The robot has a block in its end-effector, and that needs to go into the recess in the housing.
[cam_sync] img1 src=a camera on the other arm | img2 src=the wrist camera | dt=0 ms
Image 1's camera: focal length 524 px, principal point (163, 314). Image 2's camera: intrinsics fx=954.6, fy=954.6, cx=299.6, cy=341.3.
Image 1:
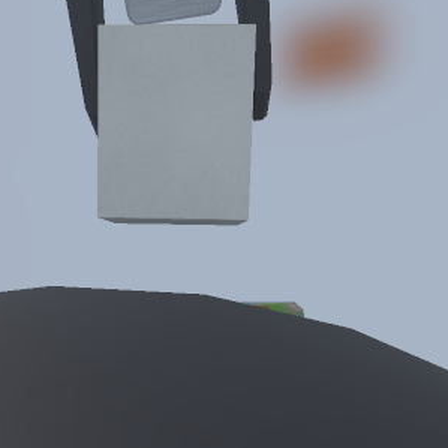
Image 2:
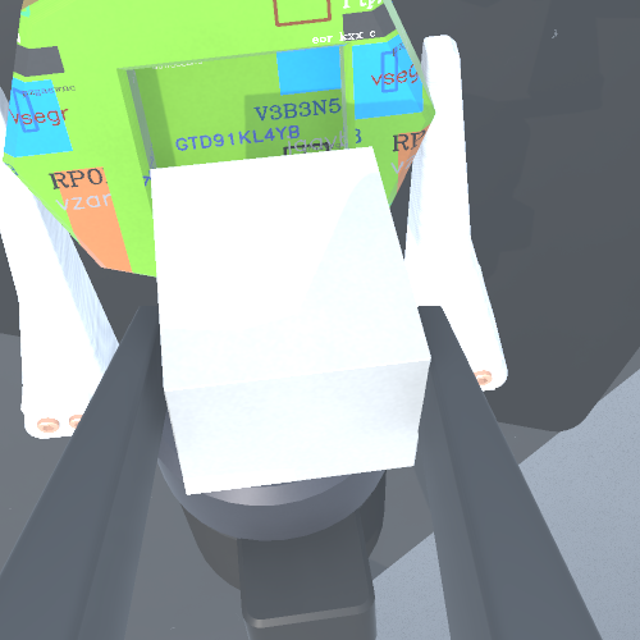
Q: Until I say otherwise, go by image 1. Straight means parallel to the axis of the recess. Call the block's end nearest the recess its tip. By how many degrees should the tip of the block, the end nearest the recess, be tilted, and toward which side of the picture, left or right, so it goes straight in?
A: 3° to the right
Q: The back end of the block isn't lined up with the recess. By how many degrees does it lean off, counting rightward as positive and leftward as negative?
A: +3°
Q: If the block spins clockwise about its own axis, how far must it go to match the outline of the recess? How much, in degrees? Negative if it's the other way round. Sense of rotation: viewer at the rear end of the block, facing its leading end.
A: -3
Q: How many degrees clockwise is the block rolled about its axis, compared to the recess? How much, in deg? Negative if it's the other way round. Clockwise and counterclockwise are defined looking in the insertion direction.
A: +3
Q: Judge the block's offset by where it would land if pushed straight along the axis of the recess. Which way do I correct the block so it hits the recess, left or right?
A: left
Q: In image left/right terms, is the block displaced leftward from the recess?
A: No
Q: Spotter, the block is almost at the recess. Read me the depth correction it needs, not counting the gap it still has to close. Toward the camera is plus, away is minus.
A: -2.1 mm
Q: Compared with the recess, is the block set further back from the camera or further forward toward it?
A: Further forward
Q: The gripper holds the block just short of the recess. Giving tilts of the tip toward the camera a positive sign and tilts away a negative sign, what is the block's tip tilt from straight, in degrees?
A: -5°
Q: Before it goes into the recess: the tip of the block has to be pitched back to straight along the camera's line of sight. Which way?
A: Toward the lens
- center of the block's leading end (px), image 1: (174, 222)
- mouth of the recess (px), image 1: (168, 305)
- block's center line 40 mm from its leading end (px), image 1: (178, 49)
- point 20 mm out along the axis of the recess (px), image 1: (165, 225)
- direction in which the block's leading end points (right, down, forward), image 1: [-0.02, 0.99, 0.13]
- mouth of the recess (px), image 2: (245, 135)
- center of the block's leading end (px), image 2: (265, 219)
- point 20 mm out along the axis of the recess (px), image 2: (250, 209)
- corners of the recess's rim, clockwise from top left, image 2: (125, 74), (344, 50), (350, 189), (158, 211)
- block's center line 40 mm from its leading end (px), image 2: (300, 429)
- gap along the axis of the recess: 20.4 mm
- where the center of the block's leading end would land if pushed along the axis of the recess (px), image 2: (259, 144)
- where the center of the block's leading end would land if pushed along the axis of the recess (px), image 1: (177, 305)
